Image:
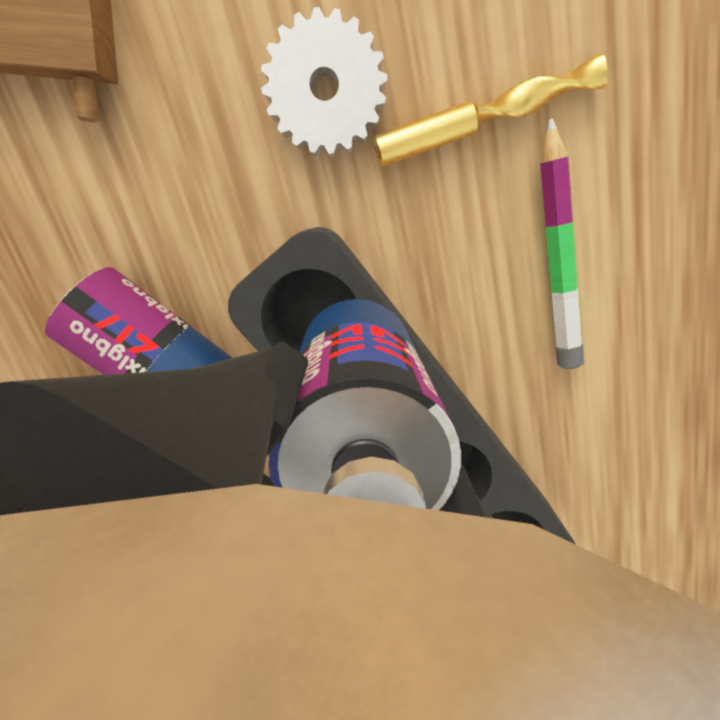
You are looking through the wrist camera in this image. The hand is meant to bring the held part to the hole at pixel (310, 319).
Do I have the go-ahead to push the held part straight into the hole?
No. Move the held part 16.3 mm to the left and 3.2 mm toward the viewer. Then push it straight in.
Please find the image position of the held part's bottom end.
(356, 352)
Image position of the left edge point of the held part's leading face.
(303, 342)
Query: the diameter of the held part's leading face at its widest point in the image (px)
107
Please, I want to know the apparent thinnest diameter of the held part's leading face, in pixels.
101
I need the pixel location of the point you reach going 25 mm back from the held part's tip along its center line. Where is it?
(358, 384)
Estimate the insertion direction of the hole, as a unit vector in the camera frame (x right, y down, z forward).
[0.00, -0.33, 0.95]
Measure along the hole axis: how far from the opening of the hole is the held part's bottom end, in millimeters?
Hard to tell from nearly end-on: about 8 to 23 mm. A side view would help.
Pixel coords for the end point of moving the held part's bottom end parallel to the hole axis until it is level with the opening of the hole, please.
(356, 337)
